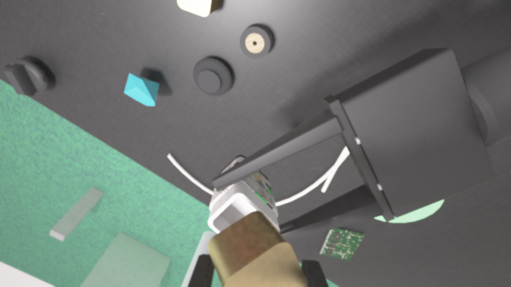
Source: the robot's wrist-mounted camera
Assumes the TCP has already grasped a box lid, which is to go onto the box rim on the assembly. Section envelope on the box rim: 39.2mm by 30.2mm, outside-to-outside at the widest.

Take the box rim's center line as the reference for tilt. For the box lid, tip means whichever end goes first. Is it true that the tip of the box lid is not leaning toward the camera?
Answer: No
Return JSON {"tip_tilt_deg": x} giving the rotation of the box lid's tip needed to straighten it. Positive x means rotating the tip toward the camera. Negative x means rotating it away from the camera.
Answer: {"tip_tilt_deg": -4}
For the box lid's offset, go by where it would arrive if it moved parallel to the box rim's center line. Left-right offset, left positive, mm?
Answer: -1.8 mm
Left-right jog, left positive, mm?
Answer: 1.8 mm
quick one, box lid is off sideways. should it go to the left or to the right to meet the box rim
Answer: to the left
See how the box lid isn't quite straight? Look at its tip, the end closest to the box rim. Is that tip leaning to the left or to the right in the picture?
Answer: Left
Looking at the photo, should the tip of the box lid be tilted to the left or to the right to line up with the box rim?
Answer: To the right.
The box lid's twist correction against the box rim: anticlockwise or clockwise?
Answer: The twist correction is anticlockwise.
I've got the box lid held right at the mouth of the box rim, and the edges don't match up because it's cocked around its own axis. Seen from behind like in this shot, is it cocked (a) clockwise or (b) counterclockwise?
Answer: a
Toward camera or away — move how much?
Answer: 3.3 mm toward the camera.
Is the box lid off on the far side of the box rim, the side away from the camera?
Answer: Yes
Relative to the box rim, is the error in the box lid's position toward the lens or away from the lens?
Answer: Away from the lens
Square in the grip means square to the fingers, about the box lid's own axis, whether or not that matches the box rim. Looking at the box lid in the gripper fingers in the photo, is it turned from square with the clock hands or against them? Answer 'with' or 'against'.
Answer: against
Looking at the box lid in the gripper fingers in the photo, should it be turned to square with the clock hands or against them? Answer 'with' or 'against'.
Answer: with
